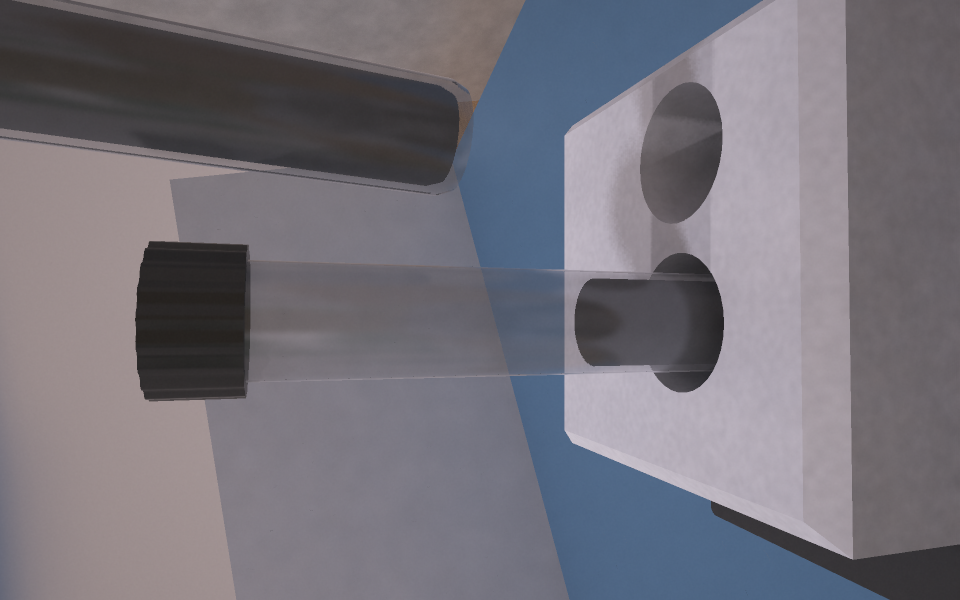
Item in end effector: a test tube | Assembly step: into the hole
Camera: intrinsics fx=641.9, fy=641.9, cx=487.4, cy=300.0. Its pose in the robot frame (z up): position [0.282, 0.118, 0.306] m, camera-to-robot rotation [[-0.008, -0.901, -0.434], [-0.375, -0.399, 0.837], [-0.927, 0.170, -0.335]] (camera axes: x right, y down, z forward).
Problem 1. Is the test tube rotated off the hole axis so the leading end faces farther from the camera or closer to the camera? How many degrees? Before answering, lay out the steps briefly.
If it were straight, the test tube would be seen about 75° from end-on
It's seen about 72° from end-on
Its back end leans 75 - 72 = 3° closer to the camera, so its leading end points farther from the camera
=> farther, 3°

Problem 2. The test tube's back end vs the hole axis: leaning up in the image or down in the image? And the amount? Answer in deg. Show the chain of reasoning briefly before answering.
Leading end at [454, 140]
20 mm back along its center line: [139, 87]
If it were straight, that would be at [142, 110]
The difference has a component of 22.7 px up in the image
At about 17.15 px/mm, that's 22.7 / 17.15 = 1.3 mm
Its back end leans asin(1.3 / 20) = 4° that way, so its leading end points down in the image
=> up, 4°

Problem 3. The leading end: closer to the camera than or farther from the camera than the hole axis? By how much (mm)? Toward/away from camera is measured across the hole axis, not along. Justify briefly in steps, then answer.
Leading end at [454, 140], hole at [677, 154]
Gap along the axis ≈ 19.7 mm
Pushed straight in, it lands at [689, 162]
Its miss has a component of 13.1 px closer to the camera
Scale that way ≈ 7.04 px/mm
Offset = 13.1 / 7.04 = 1.9 mm
=> closer, 1.9 mm

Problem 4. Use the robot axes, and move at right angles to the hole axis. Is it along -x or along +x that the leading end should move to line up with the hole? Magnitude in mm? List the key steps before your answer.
Move down in the image ≈ -0.6 mm, along [-0.97, -0.15, 0.17]
Move farther from the camera ≈ 1.9 mm, along [-0.16, 0.98, -0.08]
x: -0.6 × -0.97 + 1.9 × -0.16 = 0.3 mm
=> +x, 0.3 mm

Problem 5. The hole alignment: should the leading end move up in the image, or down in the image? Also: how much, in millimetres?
up, 0.6 mm

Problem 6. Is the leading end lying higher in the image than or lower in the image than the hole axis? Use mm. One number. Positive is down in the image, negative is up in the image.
0.6

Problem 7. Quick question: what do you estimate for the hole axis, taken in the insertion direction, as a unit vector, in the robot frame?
[-0.16, -0.10, -0.98]

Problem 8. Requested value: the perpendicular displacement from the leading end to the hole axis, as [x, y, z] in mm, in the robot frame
[0.2, 1.9, -0.2]
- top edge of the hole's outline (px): [688, 82]
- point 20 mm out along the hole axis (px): [444, 131]
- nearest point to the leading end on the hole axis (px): [449, 131]
